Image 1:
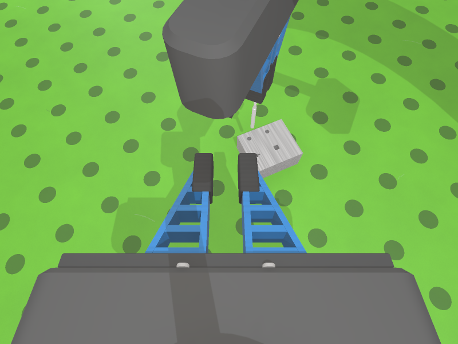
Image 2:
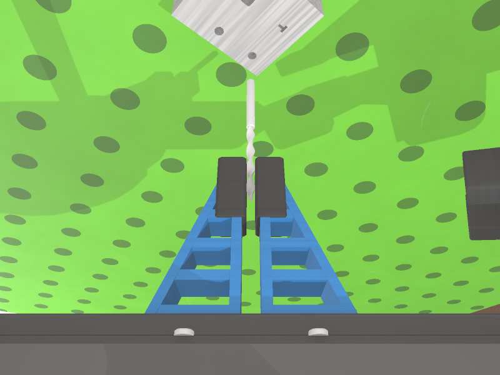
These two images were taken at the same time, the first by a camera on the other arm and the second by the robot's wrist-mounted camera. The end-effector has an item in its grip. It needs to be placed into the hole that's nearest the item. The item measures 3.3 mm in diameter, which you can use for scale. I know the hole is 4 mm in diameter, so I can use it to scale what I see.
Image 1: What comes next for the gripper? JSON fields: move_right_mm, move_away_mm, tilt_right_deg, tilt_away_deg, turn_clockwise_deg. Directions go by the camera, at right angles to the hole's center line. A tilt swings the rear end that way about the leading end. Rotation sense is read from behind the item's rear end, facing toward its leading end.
{"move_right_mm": -1.5, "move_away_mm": -0.3, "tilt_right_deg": 0, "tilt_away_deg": 0, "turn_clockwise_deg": 0}
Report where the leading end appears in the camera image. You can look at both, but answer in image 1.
[252, 127]
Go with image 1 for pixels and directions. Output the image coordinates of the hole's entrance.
[249, 138]
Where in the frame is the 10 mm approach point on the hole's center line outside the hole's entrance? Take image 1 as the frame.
[249, 132]
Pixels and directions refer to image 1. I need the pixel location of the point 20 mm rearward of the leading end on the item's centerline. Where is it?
[253, 113]
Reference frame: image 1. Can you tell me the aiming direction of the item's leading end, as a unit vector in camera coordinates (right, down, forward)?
[0.03, 0.41, 0.91]
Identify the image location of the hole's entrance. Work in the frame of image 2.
[252, 55]
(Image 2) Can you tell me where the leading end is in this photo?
[250, 81]
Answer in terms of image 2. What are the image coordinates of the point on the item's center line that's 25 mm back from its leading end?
[250, 123]
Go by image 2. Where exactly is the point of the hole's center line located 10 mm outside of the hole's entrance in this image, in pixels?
[252, 69]
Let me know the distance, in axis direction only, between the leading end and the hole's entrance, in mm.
19 mm
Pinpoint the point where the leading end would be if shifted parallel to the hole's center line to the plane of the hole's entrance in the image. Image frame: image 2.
[250, 53]
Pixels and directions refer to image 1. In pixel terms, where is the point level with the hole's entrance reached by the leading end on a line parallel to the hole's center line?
[250, 138]
